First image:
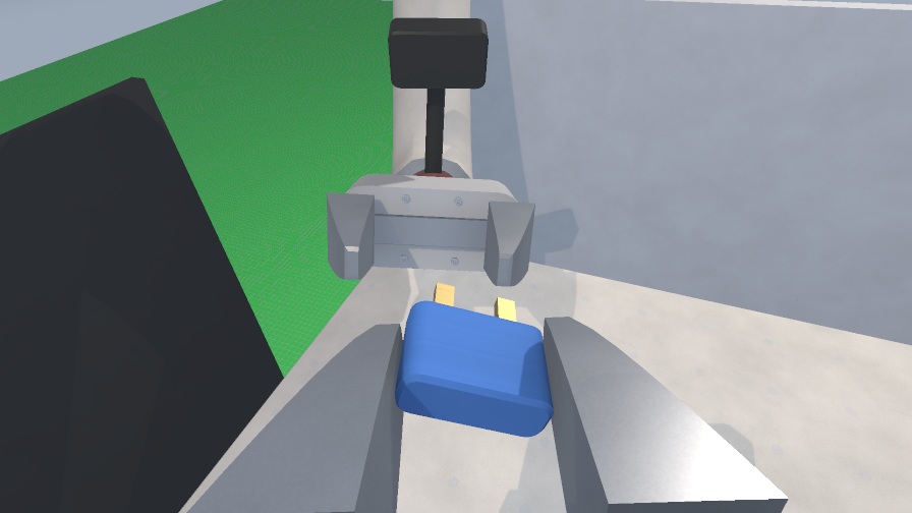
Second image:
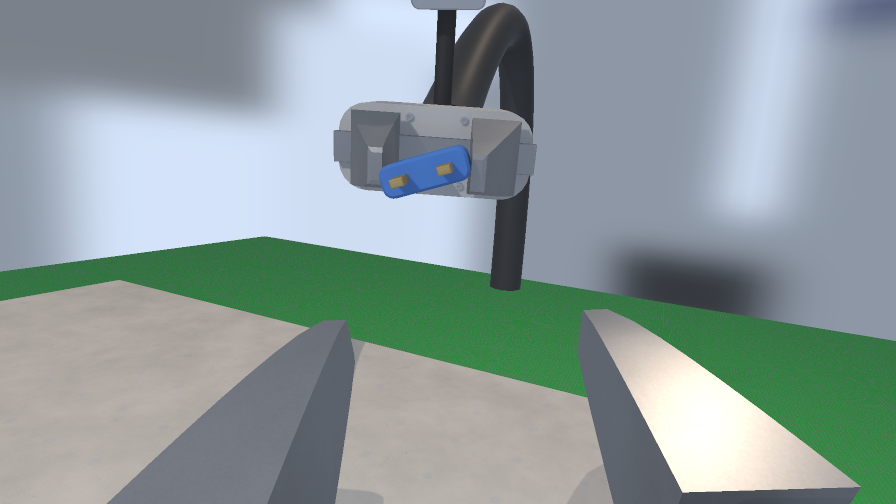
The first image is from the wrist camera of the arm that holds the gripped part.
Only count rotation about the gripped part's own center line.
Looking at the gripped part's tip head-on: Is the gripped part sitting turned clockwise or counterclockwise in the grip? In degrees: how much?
19° counterclockwise

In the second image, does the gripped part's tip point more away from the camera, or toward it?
Toward

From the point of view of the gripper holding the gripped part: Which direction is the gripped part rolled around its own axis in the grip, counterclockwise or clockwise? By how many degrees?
19° clockwise

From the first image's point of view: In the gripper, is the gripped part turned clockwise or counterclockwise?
Clockwise

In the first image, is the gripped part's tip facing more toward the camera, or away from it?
Away

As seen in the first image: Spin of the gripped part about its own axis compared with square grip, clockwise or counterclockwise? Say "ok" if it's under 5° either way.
Clockwise
